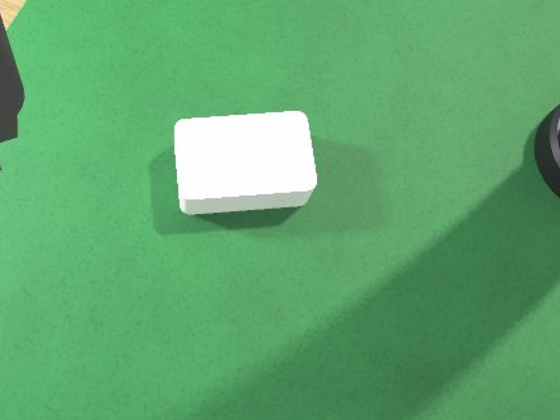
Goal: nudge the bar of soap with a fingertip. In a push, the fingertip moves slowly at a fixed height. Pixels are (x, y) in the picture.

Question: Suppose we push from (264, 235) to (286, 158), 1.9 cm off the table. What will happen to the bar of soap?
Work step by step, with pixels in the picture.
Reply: In the picture, it goes mostly up.
The center of mass is at (242, 163). Projected to the push's height, it's at (243, 158).
The push's line passes right of the center of mass.
Pushing up, right of the center of mass, turns it counterclockwise.
Answer: It slides, and turns counterclockwise by about 35° (seen from above).
